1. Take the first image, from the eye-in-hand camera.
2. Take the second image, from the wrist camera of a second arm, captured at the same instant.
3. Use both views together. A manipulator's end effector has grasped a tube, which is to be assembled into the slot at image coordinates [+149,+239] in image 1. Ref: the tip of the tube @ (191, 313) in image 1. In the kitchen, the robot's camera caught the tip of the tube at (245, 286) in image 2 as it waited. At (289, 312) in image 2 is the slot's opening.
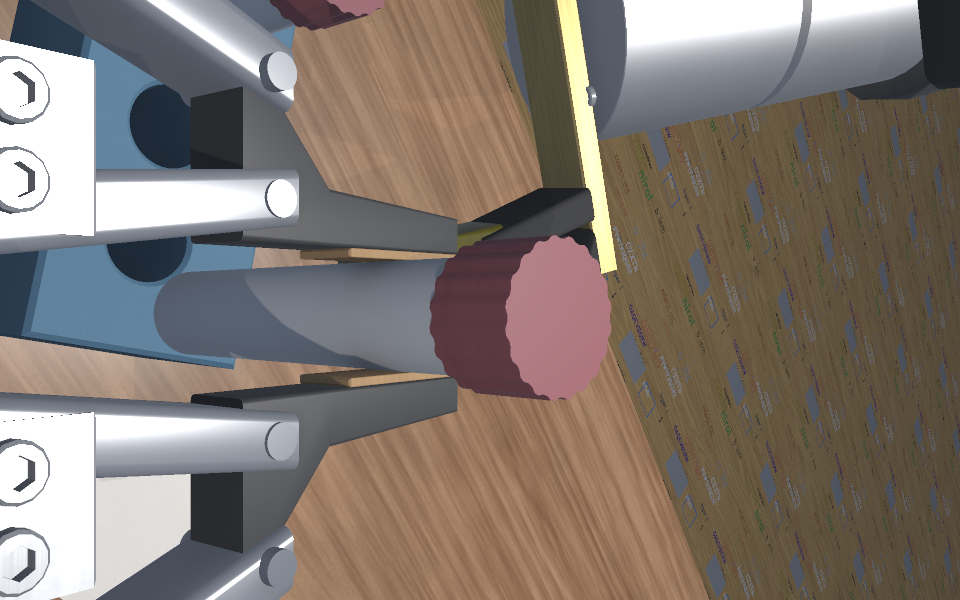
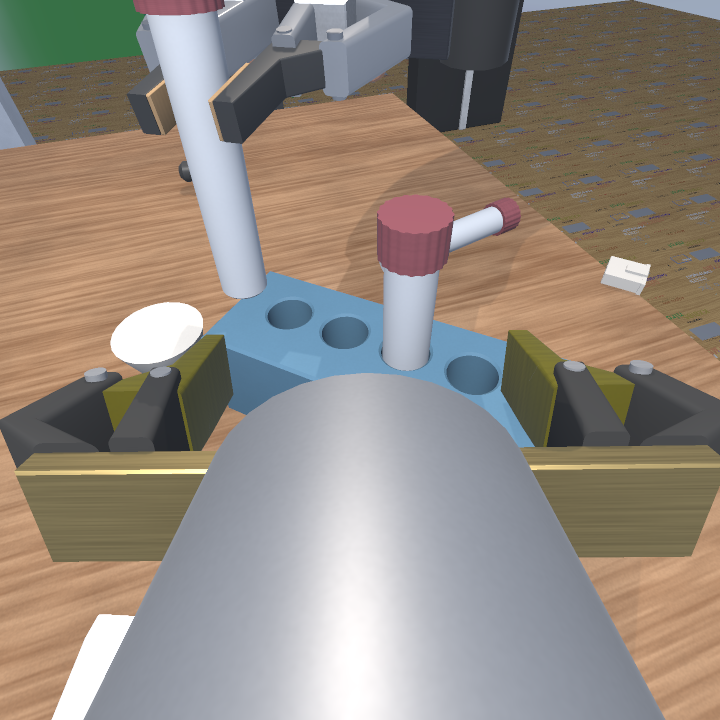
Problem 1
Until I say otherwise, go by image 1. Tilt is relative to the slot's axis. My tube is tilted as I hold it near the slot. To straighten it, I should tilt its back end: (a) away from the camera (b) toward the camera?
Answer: a
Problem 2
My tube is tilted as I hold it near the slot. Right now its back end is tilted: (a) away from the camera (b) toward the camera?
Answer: b
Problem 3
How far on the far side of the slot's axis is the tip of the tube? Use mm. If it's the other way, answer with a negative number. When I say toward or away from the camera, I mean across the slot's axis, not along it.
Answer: 2.4
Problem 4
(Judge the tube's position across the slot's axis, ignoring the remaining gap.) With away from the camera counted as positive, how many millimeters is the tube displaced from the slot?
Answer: 2.4 mm
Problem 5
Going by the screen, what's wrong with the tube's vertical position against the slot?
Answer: It's low
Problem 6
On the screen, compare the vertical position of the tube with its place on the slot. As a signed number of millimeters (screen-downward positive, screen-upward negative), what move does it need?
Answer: -14.6 mm
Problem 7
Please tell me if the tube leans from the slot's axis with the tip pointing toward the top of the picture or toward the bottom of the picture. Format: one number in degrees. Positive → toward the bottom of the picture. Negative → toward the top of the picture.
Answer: 1
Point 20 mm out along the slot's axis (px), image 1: (200, 236)
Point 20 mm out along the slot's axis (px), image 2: (281, 269)
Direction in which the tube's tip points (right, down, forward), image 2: [0.00, 0.69, 0.72]
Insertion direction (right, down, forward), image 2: [0.03, 0.68, 0.74]
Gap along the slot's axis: 11.7 mm
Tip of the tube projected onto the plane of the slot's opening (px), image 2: (252, 311)
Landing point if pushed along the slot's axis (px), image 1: (161, 311)
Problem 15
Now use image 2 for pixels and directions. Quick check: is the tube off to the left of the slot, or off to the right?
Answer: It's off to the left.
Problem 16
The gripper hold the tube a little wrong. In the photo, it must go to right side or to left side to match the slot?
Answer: Right side
